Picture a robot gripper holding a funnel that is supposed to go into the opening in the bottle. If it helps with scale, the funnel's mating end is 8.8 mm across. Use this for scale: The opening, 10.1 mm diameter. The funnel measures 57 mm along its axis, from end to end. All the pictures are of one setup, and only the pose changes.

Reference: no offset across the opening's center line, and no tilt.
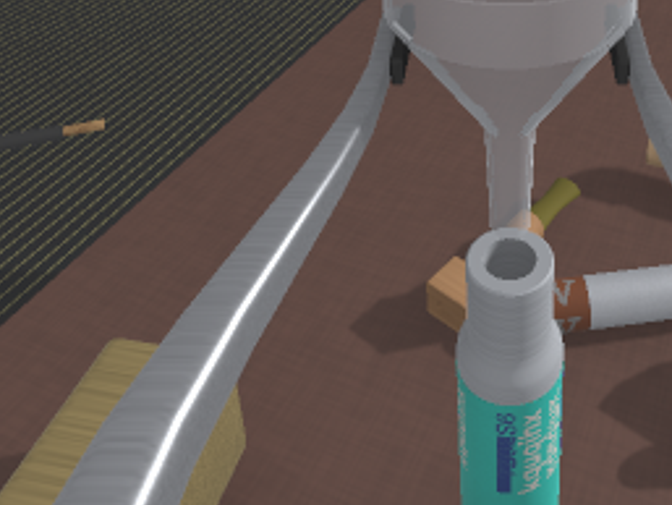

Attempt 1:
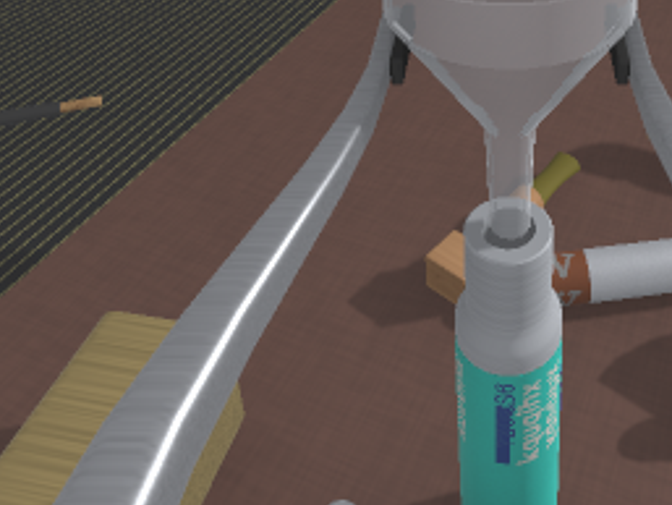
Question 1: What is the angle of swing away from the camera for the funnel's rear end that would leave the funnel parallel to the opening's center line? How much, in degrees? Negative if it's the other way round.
-1
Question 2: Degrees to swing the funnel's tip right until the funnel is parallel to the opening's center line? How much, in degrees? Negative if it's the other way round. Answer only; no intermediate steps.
0
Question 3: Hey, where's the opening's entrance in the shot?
(508, 227)
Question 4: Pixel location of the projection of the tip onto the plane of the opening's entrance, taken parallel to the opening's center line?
(509, 228)

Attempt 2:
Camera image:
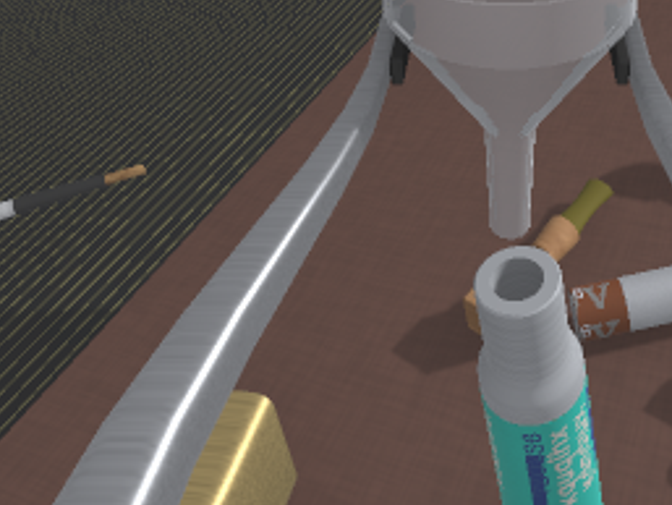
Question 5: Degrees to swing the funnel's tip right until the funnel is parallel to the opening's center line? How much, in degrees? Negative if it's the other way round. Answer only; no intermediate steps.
7
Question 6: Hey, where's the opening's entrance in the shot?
(517, 278)
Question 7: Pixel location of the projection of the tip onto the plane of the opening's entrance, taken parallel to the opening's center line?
(517, 270)

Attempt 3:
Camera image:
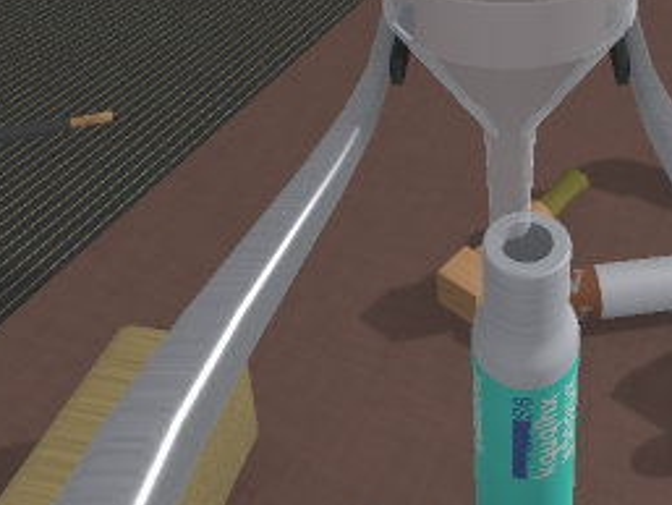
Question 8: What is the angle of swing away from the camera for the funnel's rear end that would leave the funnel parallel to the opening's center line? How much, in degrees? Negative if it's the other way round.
0
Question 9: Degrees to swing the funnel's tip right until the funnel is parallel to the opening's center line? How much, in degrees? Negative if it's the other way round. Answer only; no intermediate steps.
0
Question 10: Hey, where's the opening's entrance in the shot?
(526, 241)
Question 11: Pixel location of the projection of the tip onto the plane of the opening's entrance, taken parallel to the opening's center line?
(509, 244)
